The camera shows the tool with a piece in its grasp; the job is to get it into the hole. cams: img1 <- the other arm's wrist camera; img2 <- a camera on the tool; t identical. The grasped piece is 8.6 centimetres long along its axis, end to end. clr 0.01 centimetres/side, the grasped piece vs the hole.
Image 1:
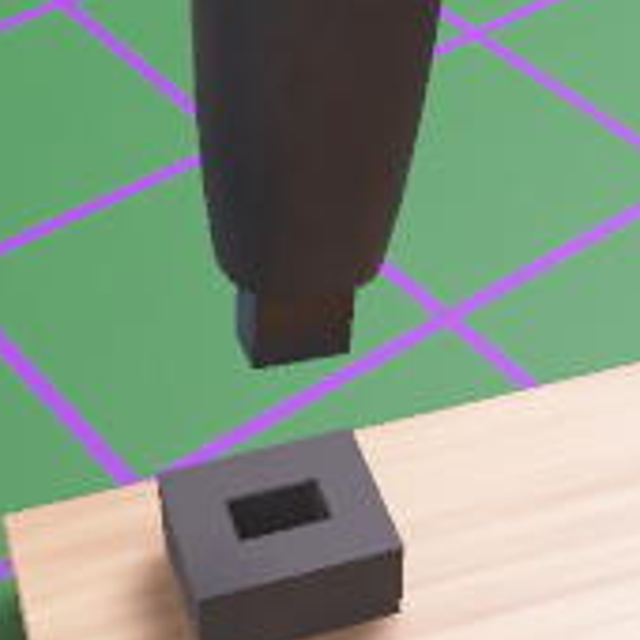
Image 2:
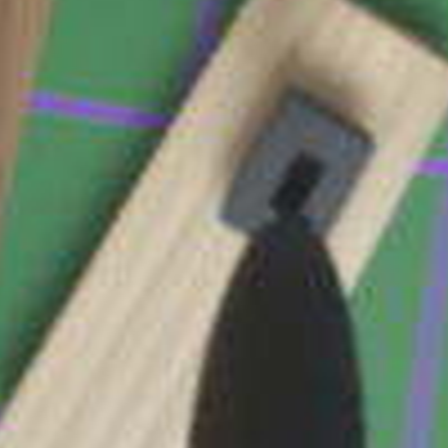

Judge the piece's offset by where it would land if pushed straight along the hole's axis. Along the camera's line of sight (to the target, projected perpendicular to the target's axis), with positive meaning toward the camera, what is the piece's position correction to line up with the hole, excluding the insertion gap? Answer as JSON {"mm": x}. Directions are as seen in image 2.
{"mm": 1}

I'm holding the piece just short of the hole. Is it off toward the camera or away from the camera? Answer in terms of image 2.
It's off away from the camera.

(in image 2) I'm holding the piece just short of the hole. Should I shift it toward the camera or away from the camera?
I should shift it toward the camera.

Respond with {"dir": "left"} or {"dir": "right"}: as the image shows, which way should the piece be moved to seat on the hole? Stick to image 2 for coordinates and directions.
{"dir": "right"}

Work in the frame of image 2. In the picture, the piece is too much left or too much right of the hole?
Too much left

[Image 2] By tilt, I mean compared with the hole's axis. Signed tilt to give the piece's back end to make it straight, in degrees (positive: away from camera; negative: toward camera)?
-7°

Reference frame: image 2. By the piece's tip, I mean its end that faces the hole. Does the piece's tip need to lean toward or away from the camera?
It needs to lean away from the camera.
